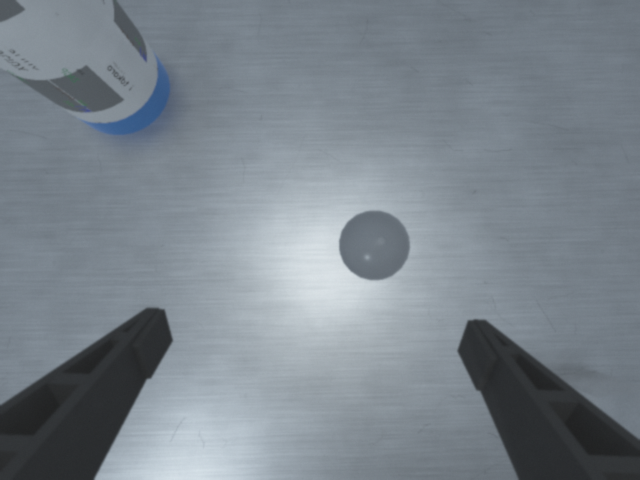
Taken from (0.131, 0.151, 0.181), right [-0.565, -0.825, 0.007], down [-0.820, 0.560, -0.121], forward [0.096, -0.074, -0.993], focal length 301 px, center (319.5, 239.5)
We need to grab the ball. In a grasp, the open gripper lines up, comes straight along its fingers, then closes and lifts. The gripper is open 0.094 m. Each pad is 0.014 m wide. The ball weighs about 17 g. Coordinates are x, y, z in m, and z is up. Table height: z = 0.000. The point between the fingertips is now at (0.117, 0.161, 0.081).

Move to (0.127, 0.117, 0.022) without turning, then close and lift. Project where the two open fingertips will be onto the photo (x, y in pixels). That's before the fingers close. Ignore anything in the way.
(285, 243) and (462, 249)

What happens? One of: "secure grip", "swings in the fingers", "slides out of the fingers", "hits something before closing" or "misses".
secure grip
